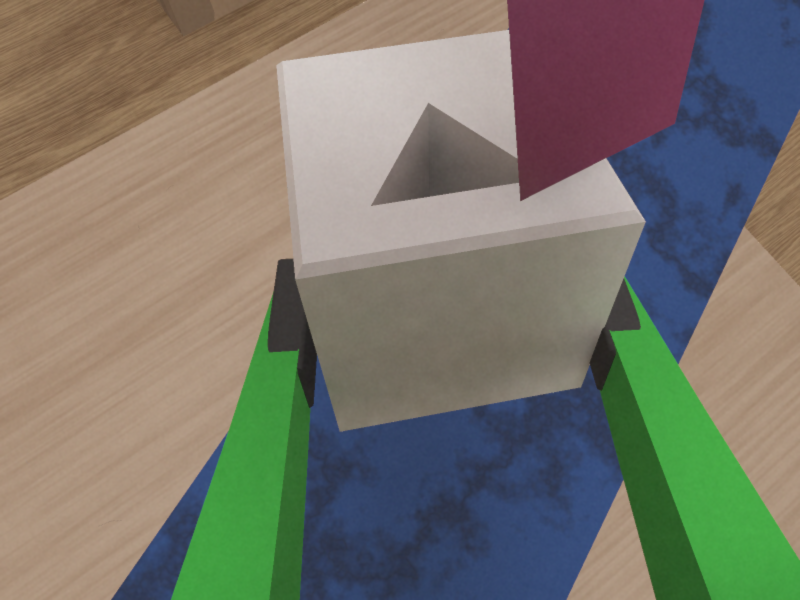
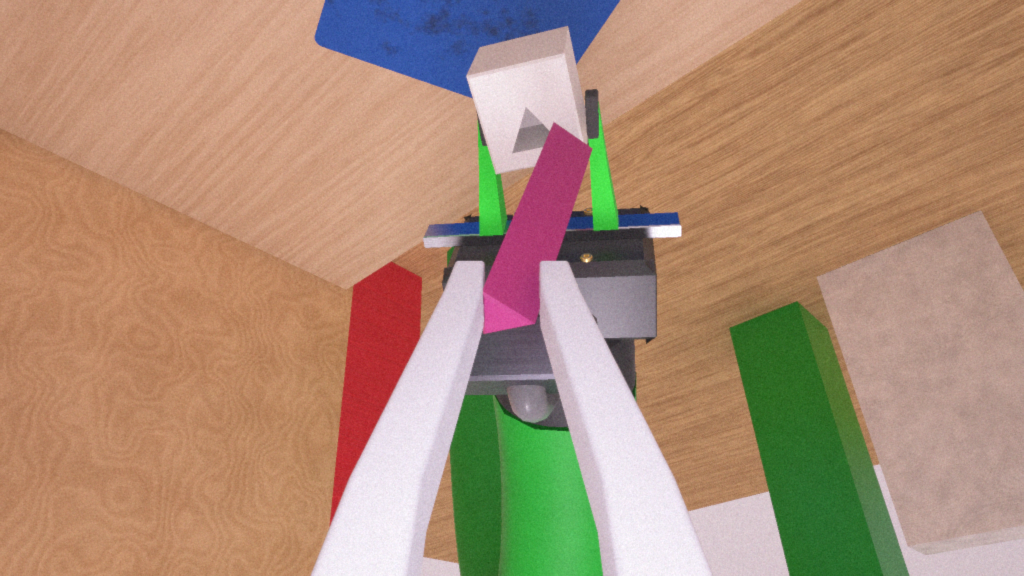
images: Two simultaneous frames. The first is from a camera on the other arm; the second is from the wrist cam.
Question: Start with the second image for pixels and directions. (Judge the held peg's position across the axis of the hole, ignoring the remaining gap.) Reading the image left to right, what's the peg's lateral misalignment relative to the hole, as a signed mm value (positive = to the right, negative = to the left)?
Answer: +12.8 mm

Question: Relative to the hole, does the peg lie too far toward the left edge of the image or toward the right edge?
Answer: It lies too far toward the right edge.

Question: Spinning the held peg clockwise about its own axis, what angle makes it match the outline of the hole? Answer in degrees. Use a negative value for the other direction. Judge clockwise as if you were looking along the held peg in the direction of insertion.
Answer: 13.1

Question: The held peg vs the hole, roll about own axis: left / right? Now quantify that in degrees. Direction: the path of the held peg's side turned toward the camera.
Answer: Left, 13.1°

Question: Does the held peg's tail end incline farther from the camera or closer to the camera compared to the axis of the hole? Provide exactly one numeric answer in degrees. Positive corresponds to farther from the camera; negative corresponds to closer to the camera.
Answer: 9.1

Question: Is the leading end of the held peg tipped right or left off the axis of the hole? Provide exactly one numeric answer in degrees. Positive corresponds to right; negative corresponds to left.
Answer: 8.1

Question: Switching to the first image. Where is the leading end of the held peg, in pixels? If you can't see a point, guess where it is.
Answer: (569, 138)

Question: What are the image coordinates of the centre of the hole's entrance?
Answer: (448, 159)

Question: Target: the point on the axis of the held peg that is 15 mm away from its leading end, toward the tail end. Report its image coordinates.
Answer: (574, 10)

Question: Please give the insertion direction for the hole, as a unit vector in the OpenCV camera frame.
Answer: [0.05, 0.61, 0.79]

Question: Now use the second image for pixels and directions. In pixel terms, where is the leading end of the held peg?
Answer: (566, 143)

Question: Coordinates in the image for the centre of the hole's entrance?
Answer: (533, 134)

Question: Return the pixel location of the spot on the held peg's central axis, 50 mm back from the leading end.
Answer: (535, 224)

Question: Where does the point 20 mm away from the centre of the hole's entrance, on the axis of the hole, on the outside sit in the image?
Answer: (528, 157)

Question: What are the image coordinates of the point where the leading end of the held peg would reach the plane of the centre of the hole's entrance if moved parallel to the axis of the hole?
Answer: (566, 138)

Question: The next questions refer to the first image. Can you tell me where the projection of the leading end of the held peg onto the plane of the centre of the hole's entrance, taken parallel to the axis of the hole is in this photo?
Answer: (563, 167)

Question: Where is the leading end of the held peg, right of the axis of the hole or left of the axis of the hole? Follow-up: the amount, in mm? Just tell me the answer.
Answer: Right, 12.8 mm

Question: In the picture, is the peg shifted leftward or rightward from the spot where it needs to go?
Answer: It's shifted rightward.
